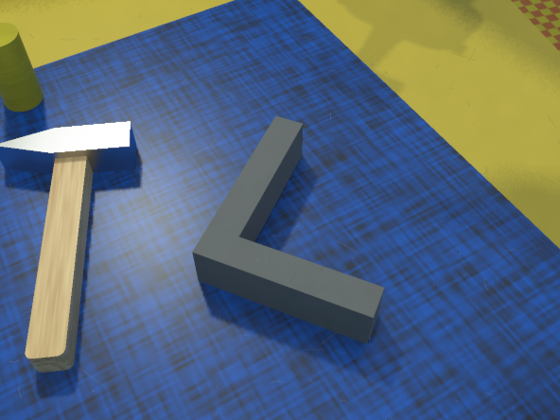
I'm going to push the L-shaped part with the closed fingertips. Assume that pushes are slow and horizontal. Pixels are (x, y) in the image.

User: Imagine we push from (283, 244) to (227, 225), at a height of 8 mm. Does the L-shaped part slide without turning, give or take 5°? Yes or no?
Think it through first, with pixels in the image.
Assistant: In the image, it goes mostly left.
The center of mass is at (272, 234). Projected to the push's height, it's at (272, 242).
The push's line passes through the center of mass.
Pushing left, through the center of mass, slides it with almost no turn.
Answer: Yes
